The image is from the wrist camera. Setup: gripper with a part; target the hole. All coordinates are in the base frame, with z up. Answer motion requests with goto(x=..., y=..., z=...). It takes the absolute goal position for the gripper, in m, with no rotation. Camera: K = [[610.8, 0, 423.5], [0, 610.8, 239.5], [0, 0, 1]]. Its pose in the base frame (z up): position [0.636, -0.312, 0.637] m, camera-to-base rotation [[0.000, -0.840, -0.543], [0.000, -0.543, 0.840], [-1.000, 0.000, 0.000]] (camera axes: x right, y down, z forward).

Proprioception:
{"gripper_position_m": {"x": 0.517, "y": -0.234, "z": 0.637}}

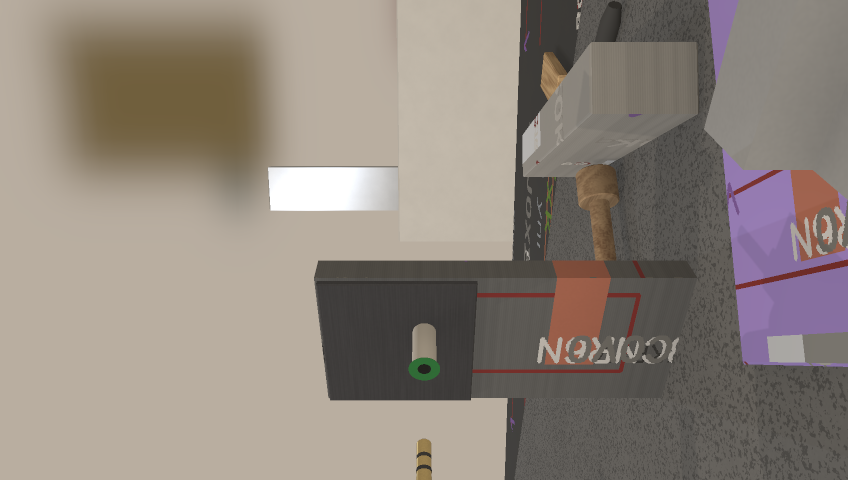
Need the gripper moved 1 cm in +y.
goto(x=0.517, y=-0.224, z=0.637)
